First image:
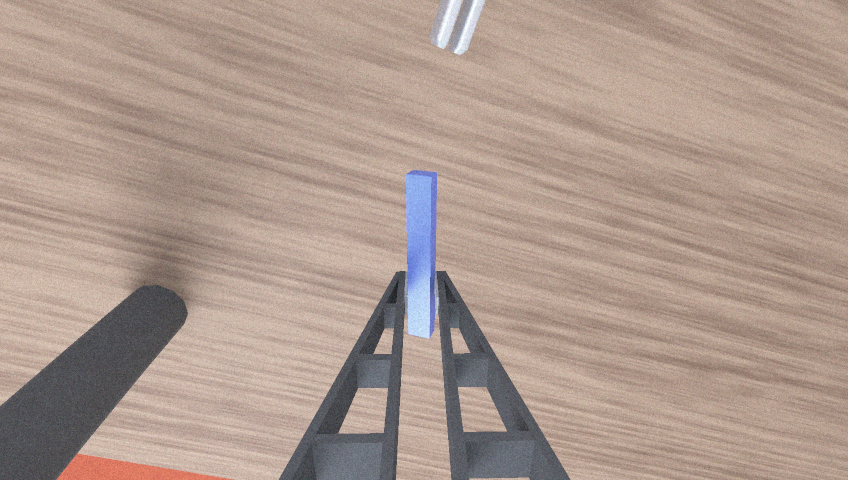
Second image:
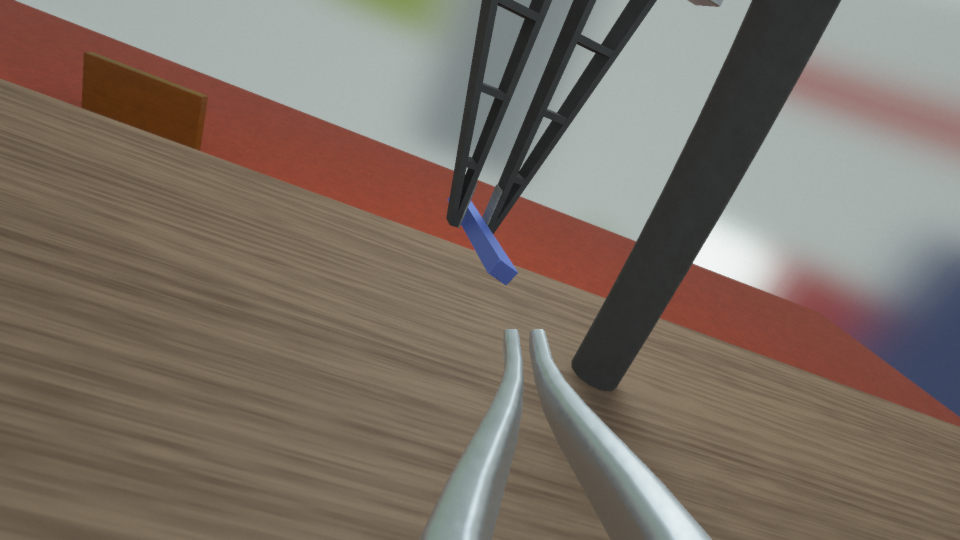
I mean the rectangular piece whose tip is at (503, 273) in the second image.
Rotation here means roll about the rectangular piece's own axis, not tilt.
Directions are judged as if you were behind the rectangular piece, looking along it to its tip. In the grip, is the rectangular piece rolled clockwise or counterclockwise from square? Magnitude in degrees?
Counterclockwise, 20.8°
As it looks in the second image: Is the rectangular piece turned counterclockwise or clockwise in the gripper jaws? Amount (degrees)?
Clockwise, 20.8°
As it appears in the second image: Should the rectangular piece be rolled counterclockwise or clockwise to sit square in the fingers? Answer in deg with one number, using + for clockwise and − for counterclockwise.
-20.8
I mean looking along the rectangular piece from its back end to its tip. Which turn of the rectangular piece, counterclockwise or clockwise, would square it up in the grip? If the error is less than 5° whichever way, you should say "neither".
Clockwise
